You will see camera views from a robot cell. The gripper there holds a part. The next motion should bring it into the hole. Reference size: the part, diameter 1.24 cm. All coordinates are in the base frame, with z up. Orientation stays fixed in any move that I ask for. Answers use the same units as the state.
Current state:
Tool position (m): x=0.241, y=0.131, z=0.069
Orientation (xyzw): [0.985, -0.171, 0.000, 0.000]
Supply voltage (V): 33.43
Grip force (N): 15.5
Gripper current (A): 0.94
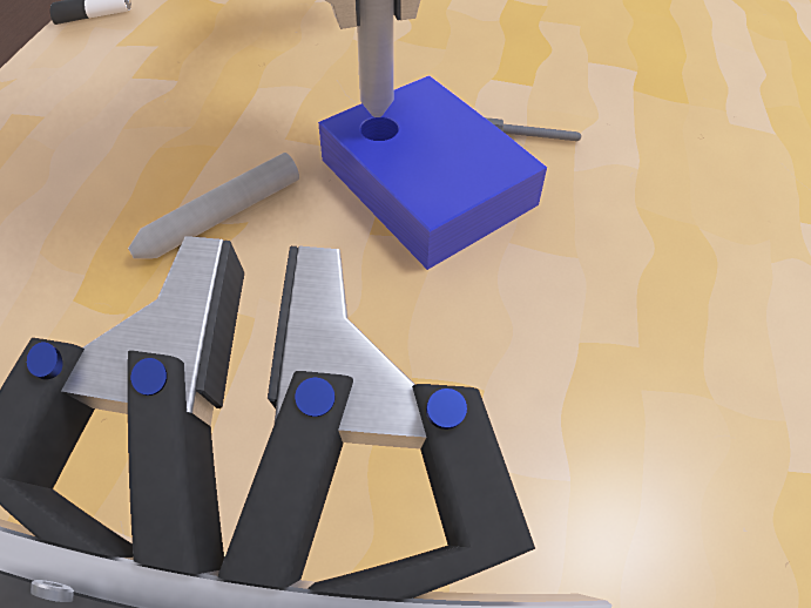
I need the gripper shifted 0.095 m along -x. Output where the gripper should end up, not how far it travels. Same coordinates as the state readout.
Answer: x=0.146, y=0.131, z=0.069

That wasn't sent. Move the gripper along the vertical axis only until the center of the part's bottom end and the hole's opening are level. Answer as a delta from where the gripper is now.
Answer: x=0.000, y=0.000, z=-0.007
